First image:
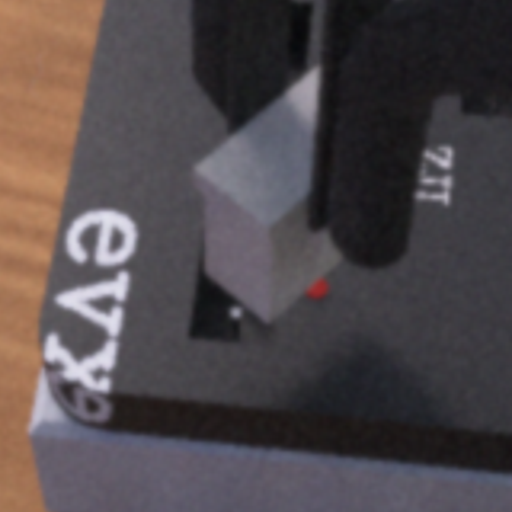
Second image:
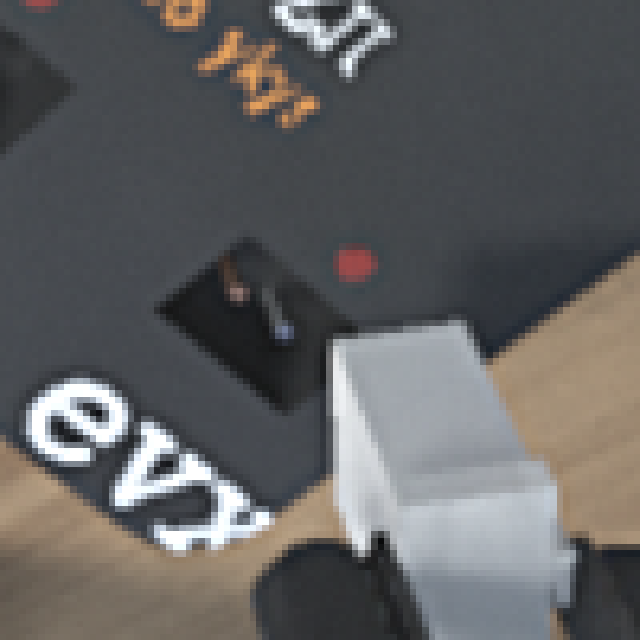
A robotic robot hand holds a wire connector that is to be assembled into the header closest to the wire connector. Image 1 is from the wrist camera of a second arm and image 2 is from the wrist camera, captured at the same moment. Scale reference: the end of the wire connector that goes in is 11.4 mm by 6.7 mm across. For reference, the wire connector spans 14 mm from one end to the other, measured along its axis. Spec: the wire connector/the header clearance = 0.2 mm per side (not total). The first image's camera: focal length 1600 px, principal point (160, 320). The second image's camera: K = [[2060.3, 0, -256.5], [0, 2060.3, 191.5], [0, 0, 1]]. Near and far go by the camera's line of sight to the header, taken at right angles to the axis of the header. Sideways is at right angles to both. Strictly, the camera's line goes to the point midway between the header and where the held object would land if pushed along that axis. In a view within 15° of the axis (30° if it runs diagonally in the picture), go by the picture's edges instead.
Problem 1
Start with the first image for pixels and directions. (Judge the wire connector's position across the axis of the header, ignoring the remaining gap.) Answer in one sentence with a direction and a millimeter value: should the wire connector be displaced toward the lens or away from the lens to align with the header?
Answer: It should be displaced 3.2 mm away from the lens.

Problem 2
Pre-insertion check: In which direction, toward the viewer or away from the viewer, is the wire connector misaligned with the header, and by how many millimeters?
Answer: Toward the viewer, 3.2 mm

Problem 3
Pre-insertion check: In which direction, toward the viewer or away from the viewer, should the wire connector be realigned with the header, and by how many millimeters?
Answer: Away from the viewer, 3.2 mm

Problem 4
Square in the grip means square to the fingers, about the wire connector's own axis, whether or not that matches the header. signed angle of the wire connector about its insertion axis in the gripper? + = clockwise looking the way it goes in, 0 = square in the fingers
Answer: -12°

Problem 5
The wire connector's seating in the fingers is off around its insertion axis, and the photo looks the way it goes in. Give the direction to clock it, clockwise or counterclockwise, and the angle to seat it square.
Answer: clockwise, 12°

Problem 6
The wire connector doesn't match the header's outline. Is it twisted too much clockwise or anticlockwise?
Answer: clockwise

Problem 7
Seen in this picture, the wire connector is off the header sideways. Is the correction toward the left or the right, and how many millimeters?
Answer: Toward the left, 3.8 mm

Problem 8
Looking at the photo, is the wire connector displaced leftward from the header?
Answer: No
